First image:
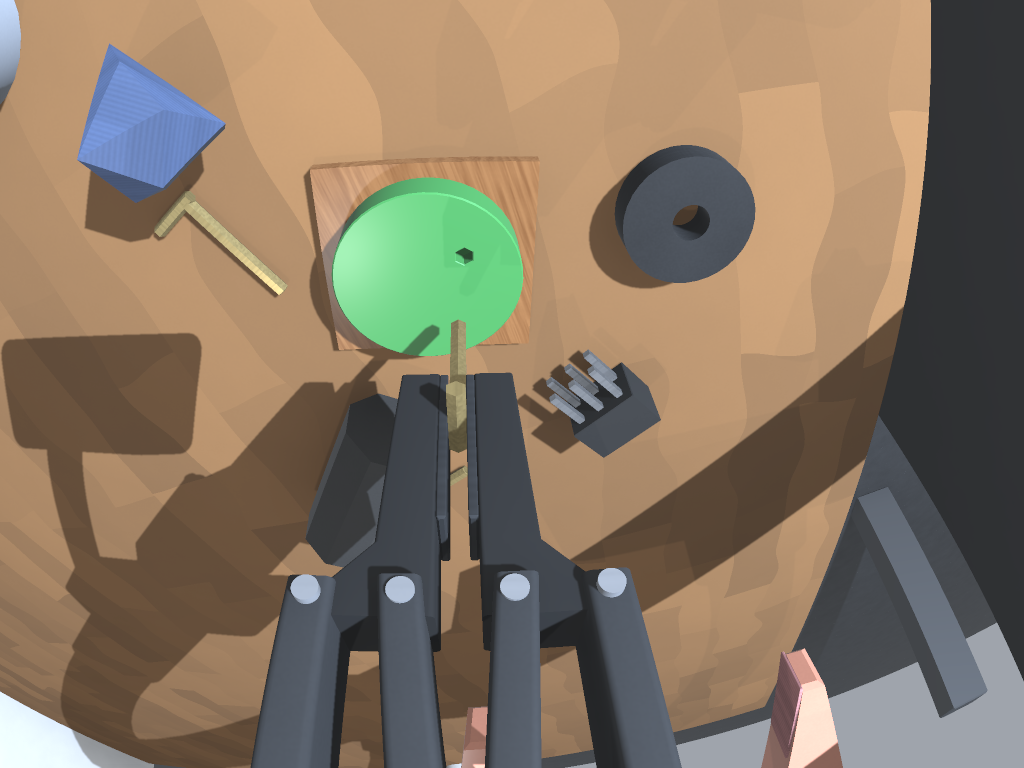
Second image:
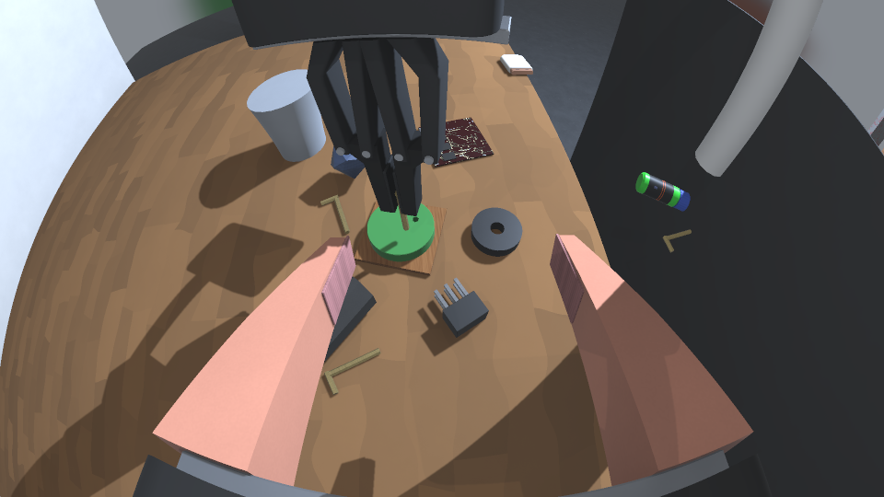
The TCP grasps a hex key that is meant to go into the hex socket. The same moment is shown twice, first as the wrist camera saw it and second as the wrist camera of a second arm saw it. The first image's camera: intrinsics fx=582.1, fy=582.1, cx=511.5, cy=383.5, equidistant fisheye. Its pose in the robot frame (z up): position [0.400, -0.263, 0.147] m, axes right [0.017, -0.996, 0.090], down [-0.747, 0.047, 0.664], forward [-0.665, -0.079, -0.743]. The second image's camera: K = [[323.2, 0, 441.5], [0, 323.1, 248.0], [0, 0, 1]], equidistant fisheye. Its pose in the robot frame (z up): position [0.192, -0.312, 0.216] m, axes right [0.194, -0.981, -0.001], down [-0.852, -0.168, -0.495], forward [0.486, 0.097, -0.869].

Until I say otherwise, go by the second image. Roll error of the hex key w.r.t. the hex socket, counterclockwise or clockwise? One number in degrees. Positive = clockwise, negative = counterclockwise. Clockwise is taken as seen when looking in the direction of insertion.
0
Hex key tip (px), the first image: (458, 325)
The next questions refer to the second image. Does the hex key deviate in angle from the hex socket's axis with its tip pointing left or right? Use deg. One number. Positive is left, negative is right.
-1
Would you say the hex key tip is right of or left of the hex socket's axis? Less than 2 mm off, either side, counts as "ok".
Left
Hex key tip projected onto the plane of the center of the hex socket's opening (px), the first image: (457, 305)
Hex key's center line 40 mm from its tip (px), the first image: (458, 437)
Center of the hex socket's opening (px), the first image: (464, 256)
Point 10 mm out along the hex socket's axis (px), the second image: (414, 211)
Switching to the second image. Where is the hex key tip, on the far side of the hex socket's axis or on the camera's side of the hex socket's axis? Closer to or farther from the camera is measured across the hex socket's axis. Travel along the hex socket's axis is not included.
Camera's side
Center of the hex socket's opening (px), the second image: (415, 219)
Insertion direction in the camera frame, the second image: [0.00, 0.50, 0.87]
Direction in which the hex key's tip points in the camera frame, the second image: [0.02, 0.50, 0.87]
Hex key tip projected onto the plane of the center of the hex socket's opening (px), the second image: (407, 235)
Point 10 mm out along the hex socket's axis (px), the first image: (465, 276)
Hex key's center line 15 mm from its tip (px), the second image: (403, 216)
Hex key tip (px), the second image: (406, 228)
